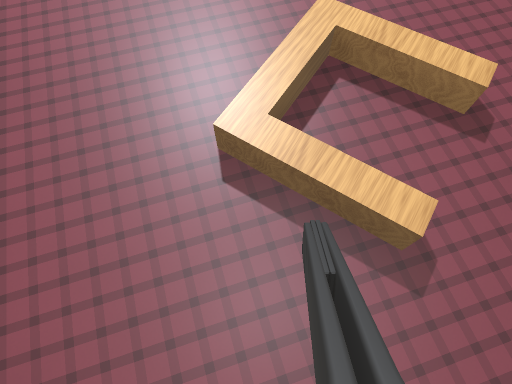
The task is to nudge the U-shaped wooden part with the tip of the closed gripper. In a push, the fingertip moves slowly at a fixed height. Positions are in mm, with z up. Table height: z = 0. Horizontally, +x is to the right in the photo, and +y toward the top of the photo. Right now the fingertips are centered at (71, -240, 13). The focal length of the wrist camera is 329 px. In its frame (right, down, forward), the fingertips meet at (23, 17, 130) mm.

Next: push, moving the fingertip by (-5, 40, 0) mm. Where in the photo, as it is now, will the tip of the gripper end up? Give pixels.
(296, 147)

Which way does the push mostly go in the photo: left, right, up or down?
up

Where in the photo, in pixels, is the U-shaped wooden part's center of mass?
(337, 97)

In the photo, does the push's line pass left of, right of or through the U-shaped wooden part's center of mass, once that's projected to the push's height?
Left of it

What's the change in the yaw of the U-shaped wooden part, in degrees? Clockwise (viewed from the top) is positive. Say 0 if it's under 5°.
8
